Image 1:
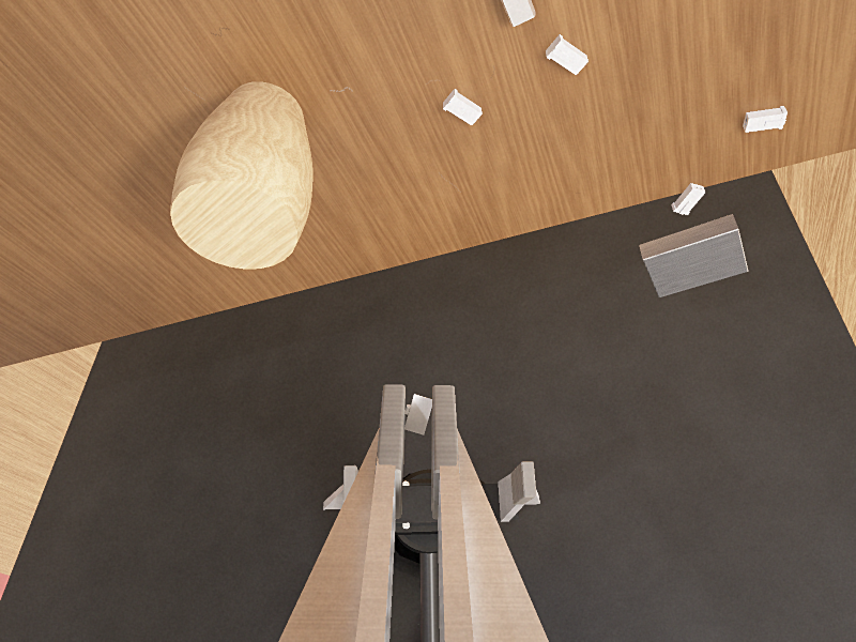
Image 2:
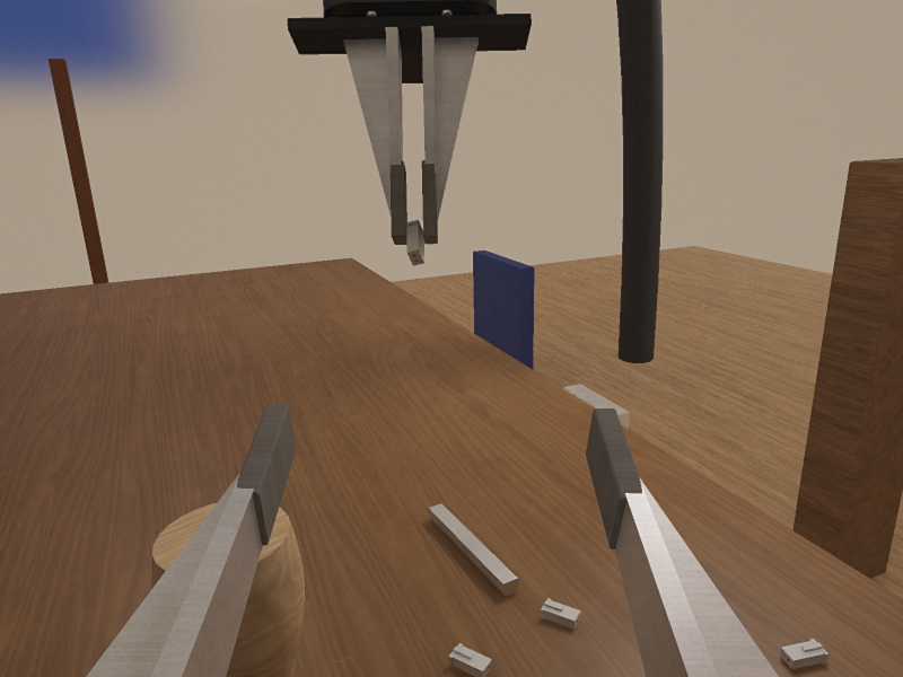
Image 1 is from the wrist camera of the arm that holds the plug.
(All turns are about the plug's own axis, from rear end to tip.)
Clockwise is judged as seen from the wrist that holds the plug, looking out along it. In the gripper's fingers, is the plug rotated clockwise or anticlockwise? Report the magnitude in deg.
15° clockwise
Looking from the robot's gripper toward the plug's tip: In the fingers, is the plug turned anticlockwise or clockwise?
clockwise
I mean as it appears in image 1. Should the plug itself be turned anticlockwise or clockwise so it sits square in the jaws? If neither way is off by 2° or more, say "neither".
anticlockwise
